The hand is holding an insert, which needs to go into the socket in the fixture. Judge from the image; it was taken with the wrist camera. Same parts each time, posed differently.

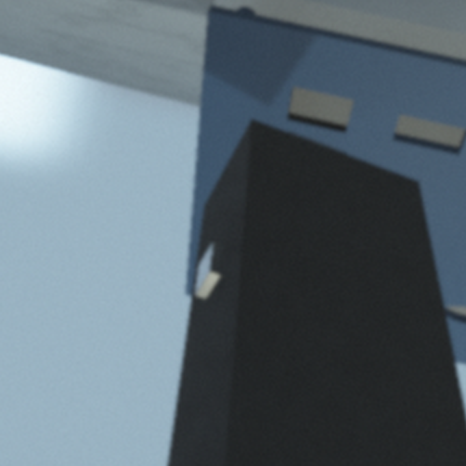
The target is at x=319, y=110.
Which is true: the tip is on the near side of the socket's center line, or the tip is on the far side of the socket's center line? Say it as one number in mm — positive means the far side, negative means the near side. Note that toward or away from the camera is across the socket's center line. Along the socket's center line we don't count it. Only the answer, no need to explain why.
1.7
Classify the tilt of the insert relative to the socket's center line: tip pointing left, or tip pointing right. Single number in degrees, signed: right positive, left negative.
-10.2

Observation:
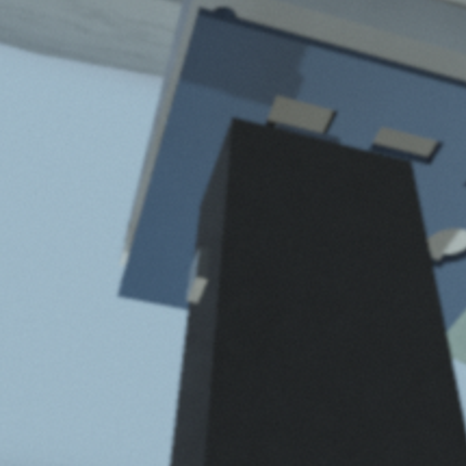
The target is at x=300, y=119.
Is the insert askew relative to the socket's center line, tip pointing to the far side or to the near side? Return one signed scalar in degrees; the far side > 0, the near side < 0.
-0.1
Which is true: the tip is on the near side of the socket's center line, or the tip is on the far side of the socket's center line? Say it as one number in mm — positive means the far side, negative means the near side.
0.0
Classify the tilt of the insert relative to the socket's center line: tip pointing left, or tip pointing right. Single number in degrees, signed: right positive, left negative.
0.1
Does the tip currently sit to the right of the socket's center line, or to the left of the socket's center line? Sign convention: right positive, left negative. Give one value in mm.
0.0

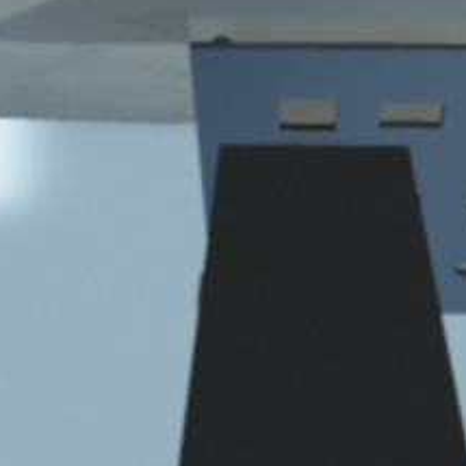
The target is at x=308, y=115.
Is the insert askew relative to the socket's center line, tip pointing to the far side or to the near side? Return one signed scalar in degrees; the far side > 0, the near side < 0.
-0.5
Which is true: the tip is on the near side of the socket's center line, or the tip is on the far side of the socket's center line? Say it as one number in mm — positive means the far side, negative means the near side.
-6.2
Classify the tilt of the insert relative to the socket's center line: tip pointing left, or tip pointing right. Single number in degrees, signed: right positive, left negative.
0.0
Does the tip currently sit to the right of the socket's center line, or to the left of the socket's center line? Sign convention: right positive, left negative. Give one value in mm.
0.3

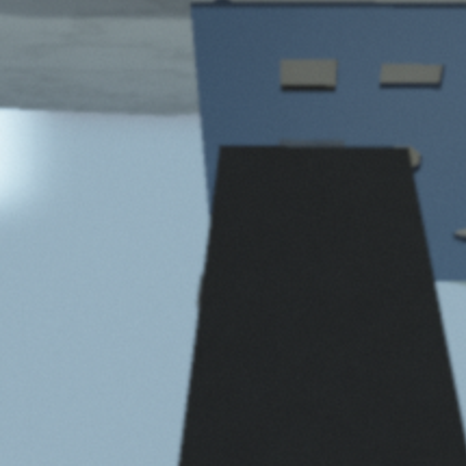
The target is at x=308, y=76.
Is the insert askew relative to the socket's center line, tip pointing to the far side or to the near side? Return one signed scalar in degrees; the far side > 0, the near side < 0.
0.0
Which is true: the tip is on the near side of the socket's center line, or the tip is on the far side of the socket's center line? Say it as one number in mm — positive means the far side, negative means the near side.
0.0
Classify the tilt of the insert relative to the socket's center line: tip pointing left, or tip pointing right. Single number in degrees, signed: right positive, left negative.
0.0
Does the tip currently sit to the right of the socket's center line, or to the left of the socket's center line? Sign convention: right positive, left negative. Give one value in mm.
0.0

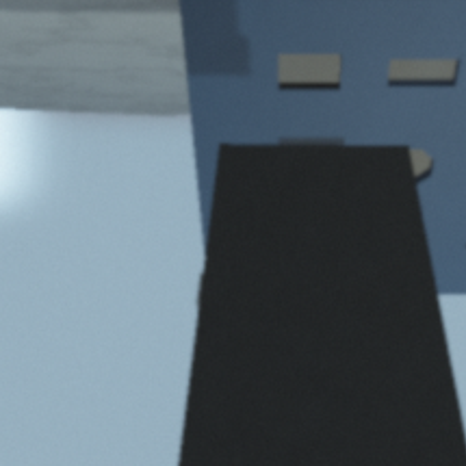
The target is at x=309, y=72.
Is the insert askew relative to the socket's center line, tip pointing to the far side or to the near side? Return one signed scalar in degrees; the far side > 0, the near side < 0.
-0.4
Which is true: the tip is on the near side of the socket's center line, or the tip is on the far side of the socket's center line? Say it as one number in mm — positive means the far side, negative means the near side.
7.9
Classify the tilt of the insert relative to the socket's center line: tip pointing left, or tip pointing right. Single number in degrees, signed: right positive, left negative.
0.0
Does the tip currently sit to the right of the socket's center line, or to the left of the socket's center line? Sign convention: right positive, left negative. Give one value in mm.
-0.2

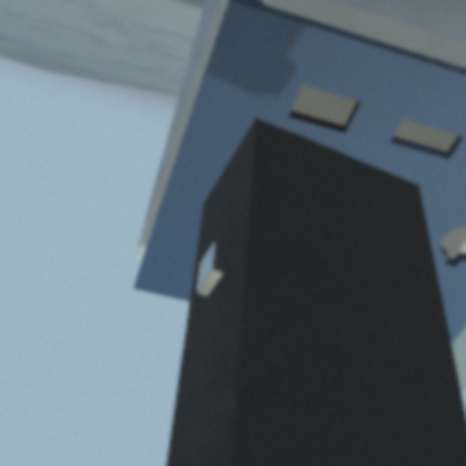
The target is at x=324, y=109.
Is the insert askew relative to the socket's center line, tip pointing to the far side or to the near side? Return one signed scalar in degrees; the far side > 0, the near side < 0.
0.0
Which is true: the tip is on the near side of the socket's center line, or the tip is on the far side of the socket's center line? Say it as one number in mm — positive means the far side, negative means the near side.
2.6
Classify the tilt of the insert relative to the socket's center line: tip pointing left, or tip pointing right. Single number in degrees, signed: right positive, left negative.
0.0
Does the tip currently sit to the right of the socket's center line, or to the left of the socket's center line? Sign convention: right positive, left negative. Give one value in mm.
-3.4

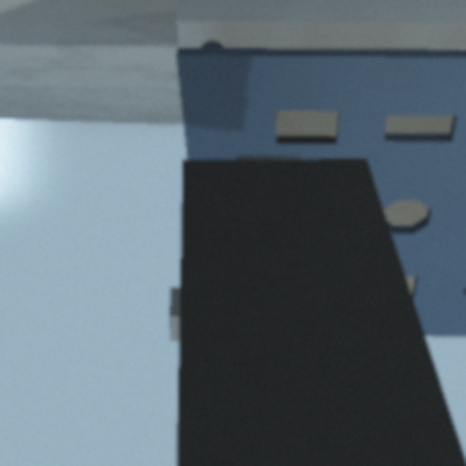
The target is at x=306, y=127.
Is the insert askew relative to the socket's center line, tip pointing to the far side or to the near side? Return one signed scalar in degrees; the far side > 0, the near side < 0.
3.0
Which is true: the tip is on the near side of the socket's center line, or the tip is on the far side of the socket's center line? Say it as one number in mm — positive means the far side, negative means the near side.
3.1
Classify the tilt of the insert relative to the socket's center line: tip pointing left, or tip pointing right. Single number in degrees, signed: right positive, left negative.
-6.6
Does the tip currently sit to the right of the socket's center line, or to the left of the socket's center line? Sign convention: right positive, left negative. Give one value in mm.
-7.6

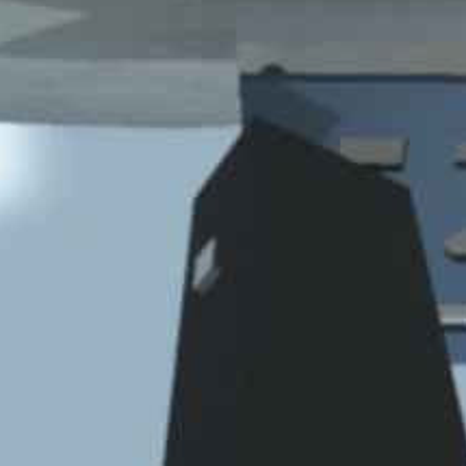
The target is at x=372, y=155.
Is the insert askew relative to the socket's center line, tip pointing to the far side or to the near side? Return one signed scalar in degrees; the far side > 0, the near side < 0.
-0.3
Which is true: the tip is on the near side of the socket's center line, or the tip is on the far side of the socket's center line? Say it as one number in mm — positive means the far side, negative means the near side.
-1.8
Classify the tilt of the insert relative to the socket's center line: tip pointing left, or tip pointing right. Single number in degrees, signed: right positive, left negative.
-1.8
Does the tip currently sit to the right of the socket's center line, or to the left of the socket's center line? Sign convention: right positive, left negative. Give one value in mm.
-13.6
